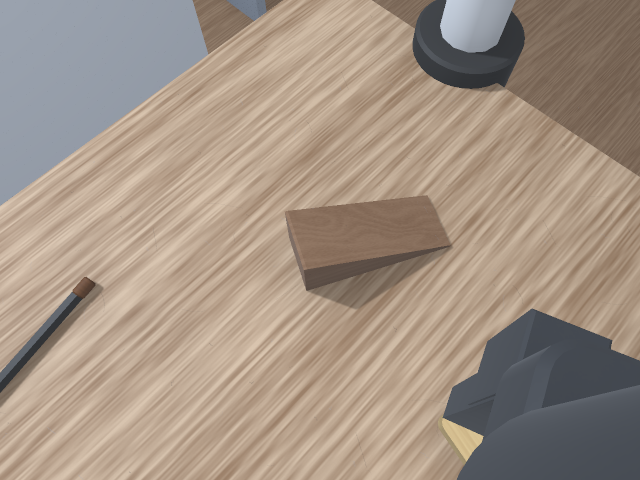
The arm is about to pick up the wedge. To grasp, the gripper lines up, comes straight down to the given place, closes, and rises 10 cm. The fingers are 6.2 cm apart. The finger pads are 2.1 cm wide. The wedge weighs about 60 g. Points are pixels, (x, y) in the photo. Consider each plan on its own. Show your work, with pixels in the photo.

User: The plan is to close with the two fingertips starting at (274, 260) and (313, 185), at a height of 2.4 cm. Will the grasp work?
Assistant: Way in: clear.
The fingers overlap it by 1.7 cm from their tips.
They only catch its edge, so the first finger pushes it aside.
Answer: No

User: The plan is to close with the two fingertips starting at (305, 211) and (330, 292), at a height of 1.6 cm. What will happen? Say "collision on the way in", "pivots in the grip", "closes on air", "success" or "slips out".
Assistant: Way in: clear.
The fingers overlap it by 2.4 cm from their tips.
Width at the pads: 4.2 cm
Once gripped, the pads press on it head-on.
Weight: about 60 g
Center of mass: (349, 240), 2.4 cm horizontally from the middle of where it's gripped
The pads can hold that.
Answer: success

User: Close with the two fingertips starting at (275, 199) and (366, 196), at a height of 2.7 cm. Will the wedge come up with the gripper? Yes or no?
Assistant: Way in: clear.
The fingers overlap it by 0.5 cm from their tips.
They meet a corner or a slope.
That's too steep for friction to hold.
Answer: No

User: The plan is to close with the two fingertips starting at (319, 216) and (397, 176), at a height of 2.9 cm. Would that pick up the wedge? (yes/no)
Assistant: Way in: a finger hits the wedge at (297, 209).
Answer: no

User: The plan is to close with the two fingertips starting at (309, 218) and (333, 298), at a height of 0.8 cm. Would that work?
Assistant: Way in: clear.
The fingers overlap it by 3.2 cm from their tips.
Width at the pads: 4.2 cm
Once gripped, the pads press on it head-on.
Weight: about 60 g
Center of mass: (349, 240), 2.2 cm horizontally from the middle of where it's gripped
The pads can hold that.
Answer: Yes.
